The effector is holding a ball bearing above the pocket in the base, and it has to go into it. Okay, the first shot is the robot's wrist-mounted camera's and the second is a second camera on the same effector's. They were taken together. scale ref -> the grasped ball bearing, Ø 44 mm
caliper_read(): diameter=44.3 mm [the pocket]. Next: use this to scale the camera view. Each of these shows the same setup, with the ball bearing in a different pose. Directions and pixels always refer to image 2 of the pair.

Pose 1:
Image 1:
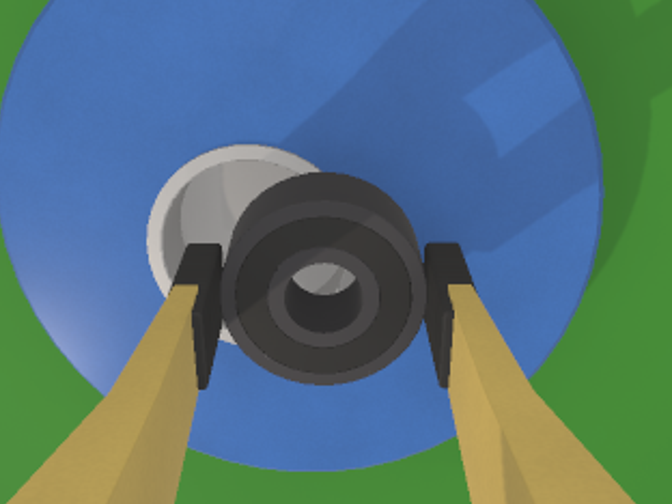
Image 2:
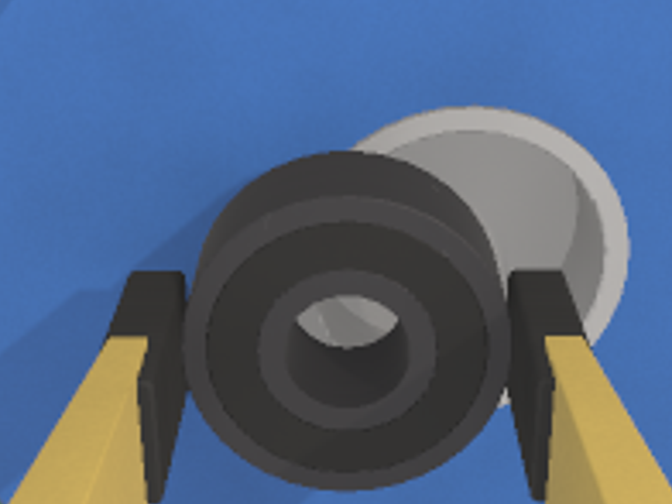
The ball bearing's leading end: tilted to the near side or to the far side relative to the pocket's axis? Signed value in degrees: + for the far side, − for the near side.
5
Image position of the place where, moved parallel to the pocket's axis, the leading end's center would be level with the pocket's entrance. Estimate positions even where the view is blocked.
[344, 276]

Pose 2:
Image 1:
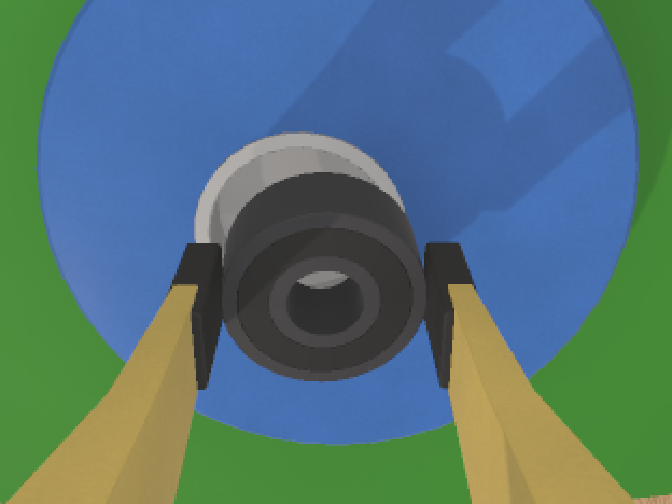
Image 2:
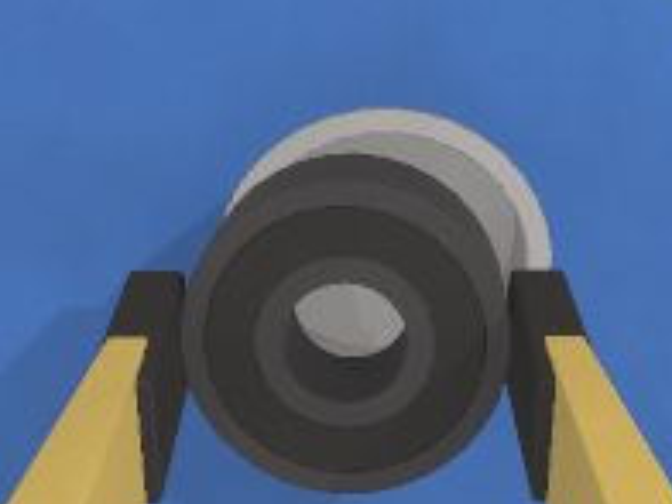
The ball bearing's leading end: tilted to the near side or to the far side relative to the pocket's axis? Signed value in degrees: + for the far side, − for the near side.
8
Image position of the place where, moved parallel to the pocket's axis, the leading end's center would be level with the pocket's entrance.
[352, 270]

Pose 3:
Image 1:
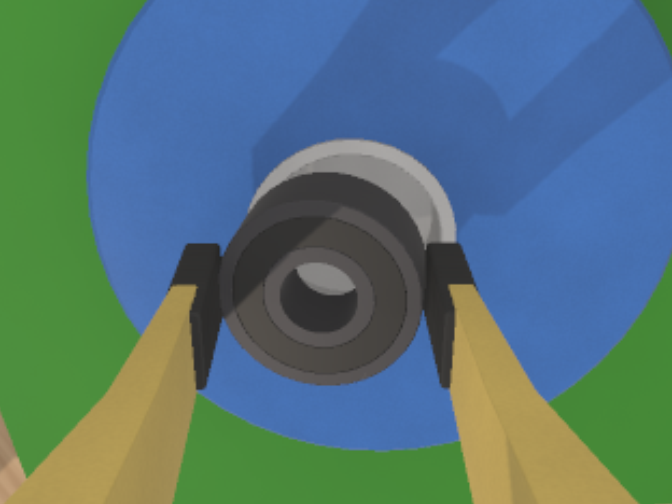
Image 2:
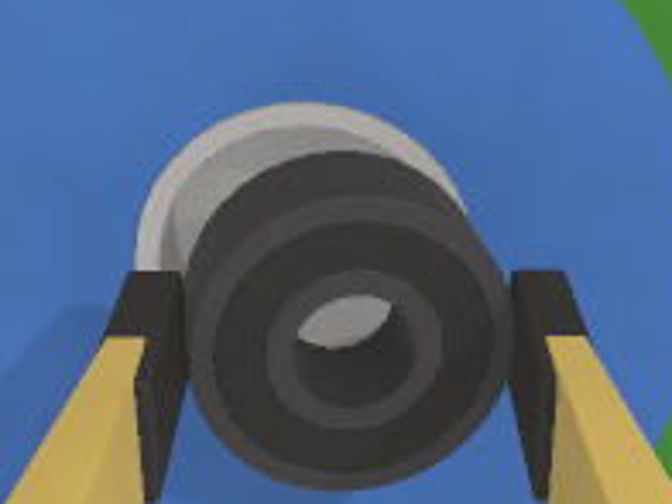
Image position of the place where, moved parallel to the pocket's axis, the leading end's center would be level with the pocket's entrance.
[337, 266]

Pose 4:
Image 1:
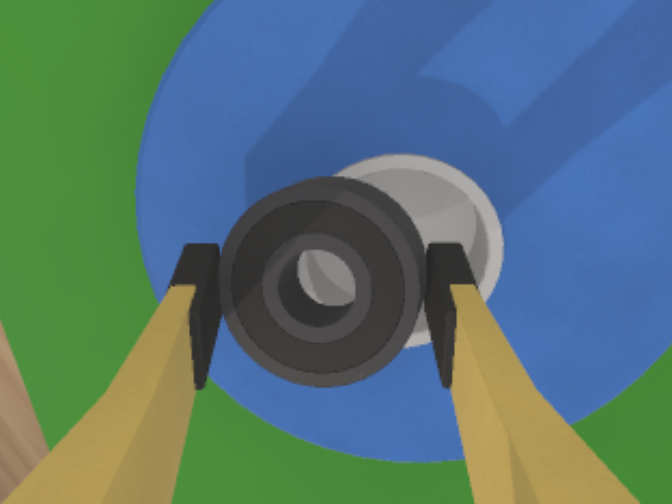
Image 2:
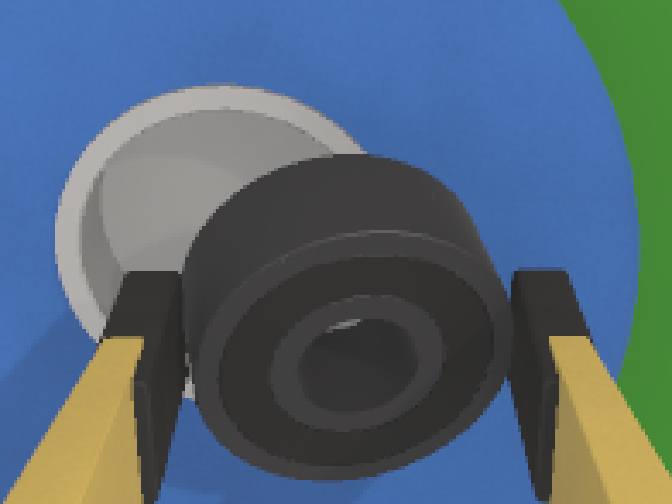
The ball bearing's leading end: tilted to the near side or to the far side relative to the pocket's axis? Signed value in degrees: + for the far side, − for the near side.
-12
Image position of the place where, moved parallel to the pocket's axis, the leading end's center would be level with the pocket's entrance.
[333, 259]

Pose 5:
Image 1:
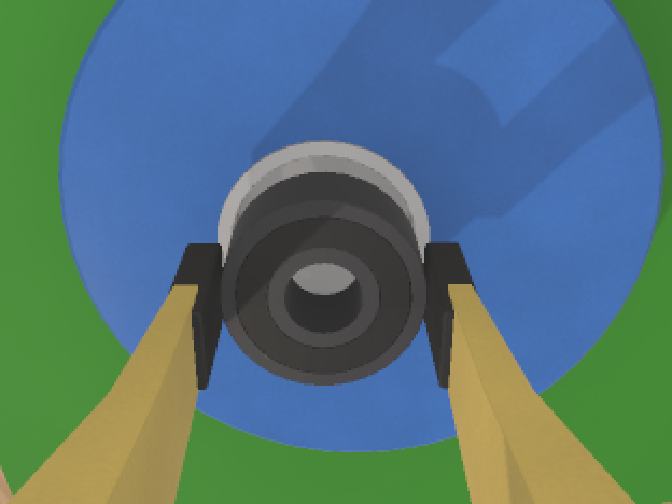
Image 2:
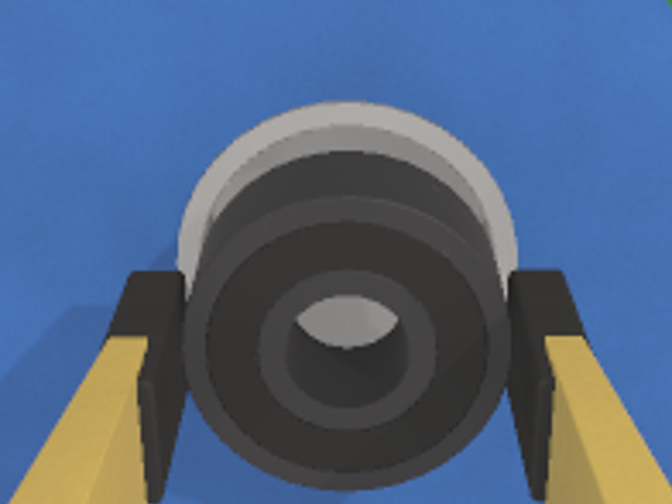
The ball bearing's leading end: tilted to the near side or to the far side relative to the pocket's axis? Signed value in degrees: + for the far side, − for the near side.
0
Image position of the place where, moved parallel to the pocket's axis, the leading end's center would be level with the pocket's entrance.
[347, 268]

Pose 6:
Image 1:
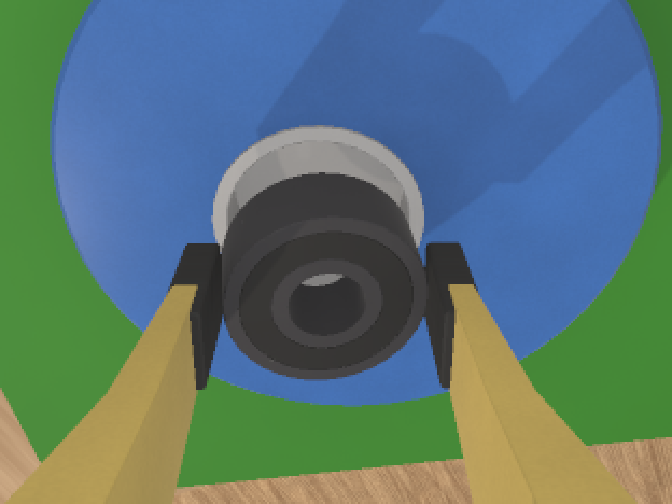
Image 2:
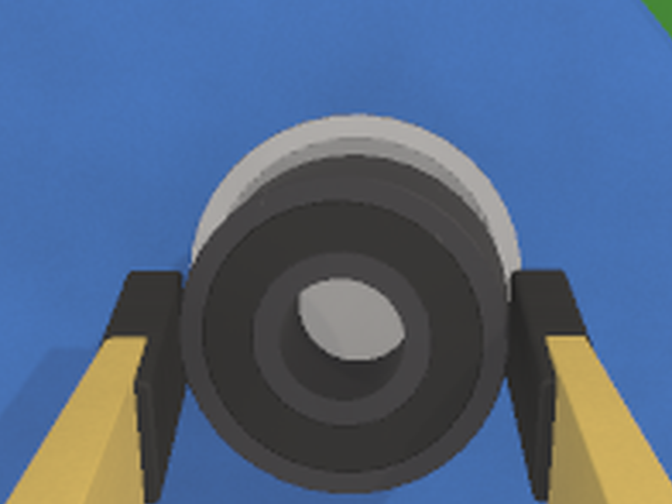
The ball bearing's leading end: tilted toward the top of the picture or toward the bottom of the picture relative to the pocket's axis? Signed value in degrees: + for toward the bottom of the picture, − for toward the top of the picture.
0
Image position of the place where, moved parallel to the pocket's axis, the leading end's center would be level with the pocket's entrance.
[356, 281]
